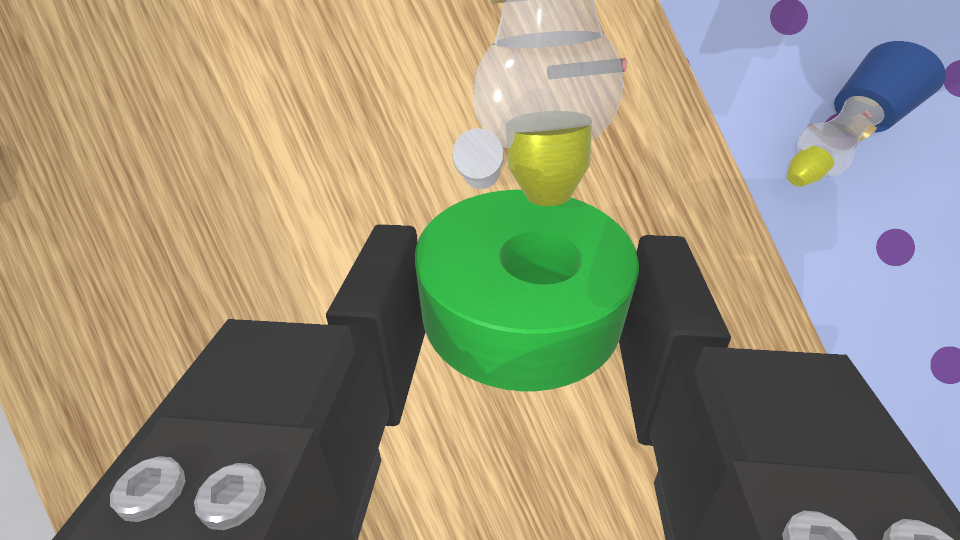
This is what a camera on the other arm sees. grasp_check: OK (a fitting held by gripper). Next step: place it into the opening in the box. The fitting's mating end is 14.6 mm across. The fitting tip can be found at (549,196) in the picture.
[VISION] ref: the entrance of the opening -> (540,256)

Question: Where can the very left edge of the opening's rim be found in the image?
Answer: (499,252)
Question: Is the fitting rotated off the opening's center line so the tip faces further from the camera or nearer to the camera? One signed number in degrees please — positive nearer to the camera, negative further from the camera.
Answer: 8
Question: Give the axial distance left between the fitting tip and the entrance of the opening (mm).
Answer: 7.1
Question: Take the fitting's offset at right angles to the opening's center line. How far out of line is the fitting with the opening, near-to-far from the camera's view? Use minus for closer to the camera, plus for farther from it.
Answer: +9.0 mm
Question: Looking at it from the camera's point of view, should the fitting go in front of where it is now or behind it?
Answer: front
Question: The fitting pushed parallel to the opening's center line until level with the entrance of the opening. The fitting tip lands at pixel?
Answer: (545,227)
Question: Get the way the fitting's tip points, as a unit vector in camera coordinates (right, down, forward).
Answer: [0.08, 0.83, 0.55]
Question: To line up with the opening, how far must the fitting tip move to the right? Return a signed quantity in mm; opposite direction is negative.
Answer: -0.5
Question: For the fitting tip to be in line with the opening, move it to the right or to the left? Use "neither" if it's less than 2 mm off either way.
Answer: neither
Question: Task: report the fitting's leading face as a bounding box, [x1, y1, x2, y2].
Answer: [527, 188, 570, 205]
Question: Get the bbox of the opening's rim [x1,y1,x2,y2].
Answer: [499, 231, 581, 284]
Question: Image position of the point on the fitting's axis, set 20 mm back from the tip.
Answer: (548,83)
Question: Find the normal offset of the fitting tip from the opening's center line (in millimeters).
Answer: 9.0
